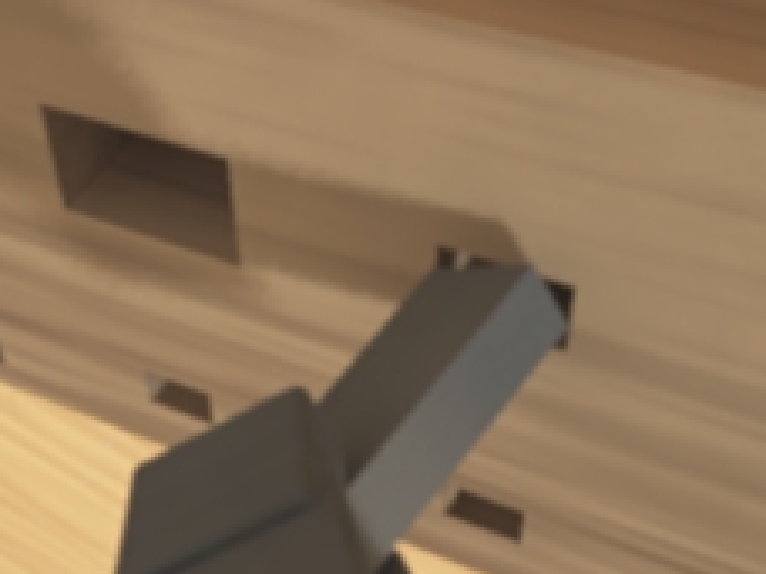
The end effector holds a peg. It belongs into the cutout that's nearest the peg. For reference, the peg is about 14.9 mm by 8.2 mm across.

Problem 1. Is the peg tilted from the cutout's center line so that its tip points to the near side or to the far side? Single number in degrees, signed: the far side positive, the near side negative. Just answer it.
-12
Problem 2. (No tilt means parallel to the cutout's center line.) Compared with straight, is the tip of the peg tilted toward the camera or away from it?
The tip is tilted 12° toward the camera.
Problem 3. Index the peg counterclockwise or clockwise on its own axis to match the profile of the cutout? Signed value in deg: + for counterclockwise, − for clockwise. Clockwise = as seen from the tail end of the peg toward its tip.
-31
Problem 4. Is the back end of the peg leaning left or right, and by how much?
Left, 4°
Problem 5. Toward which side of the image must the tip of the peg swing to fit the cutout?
Left
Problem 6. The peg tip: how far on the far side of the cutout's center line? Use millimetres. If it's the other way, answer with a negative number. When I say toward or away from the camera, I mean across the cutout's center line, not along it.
-2.3
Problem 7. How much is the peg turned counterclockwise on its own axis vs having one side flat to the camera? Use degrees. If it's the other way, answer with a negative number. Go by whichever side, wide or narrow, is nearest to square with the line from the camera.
-33
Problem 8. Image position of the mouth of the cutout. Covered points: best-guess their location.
[501, 298]
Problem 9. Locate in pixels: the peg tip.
[500, 294]
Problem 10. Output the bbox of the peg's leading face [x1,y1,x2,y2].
[438, 264, 565, 320]
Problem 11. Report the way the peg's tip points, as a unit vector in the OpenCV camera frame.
[0.61, -0.74, 0.28]
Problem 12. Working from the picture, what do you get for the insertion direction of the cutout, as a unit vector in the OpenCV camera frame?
[0.51, -0.71, 0.48]
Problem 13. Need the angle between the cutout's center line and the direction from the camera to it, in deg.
45°
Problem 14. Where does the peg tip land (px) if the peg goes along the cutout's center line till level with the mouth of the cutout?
[507, 283]
